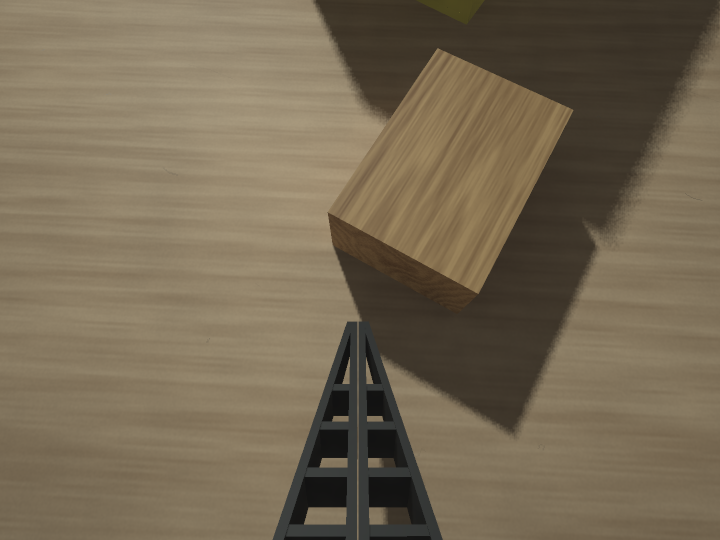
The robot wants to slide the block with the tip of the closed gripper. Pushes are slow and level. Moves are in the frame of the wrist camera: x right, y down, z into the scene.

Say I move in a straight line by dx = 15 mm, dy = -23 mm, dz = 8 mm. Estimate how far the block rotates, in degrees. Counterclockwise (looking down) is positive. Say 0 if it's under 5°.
0
